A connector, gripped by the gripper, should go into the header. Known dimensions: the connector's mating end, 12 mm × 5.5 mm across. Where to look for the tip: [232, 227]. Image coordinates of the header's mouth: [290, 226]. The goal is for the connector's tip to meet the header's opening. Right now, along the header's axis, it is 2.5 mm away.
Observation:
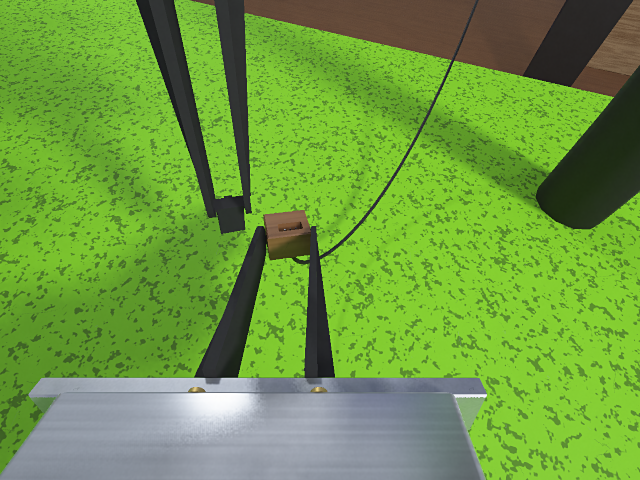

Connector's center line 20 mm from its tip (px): [229, 203]
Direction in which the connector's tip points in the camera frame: [-0.17, 0.51, 0.84]
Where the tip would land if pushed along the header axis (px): [233, 231]
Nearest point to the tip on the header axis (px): [290, 222]
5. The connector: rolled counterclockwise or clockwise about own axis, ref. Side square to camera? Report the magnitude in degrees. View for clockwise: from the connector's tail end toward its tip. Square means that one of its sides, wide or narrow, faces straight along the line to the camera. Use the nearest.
Counterclockwise, 4.3°
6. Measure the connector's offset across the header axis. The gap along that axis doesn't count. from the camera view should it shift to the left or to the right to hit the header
to the right
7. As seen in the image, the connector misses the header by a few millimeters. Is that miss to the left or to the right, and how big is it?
To the left, 29.1 mm
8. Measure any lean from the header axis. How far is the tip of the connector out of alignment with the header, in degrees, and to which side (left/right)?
3.9 degrees, left
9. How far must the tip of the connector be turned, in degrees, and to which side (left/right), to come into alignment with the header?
3.9 degrees, right
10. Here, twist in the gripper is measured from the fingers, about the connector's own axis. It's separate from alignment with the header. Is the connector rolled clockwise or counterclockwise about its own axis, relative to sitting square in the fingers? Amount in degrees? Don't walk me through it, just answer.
Counterclockwise, 5.6°
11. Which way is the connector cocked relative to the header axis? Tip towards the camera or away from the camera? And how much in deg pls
Away, 17.8°
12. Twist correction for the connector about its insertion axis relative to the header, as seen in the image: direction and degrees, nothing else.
clockwise 6.1°
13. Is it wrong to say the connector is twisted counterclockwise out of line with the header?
No
